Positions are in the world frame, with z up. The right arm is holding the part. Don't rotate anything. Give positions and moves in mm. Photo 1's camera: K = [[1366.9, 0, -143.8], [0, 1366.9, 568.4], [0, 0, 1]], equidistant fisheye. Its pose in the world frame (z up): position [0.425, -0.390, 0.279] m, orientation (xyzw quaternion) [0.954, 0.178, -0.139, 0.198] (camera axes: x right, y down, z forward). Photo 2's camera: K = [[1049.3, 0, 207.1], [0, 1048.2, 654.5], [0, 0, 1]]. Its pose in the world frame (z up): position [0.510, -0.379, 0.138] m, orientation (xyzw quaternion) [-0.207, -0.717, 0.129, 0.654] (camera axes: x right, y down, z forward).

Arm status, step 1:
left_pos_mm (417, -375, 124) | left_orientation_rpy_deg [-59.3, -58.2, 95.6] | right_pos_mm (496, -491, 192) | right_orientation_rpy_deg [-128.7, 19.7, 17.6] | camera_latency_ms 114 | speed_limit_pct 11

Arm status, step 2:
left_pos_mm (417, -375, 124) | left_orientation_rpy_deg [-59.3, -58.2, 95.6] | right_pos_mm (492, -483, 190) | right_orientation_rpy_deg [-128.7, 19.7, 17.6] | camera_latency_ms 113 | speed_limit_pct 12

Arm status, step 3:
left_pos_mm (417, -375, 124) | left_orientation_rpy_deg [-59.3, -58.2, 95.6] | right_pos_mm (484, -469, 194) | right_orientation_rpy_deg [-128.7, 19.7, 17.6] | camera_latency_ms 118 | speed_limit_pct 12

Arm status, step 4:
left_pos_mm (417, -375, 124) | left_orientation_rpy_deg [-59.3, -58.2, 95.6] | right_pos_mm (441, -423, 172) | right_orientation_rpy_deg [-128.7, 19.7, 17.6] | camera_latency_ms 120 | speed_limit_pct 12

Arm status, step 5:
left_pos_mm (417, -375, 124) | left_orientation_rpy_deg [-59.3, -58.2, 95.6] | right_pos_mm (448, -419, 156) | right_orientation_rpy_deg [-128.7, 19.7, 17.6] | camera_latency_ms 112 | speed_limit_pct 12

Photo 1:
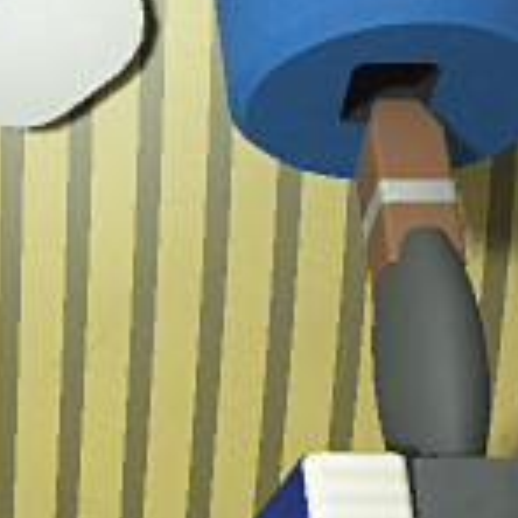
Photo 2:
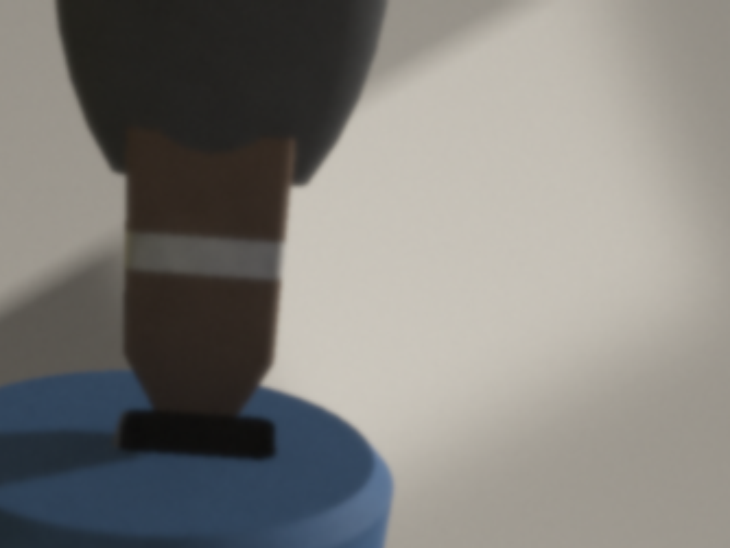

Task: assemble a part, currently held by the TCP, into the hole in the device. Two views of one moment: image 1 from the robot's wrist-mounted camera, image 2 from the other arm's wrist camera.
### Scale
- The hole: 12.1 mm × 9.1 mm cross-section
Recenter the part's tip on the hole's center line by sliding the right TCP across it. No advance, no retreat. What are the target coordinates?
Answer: (448, -419, 156)
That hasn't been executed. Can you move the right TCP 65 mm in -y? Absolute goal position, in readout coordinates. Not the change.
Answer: (448, -484, 156)
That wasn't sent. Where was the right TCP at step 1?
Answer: (496, -491, 192)
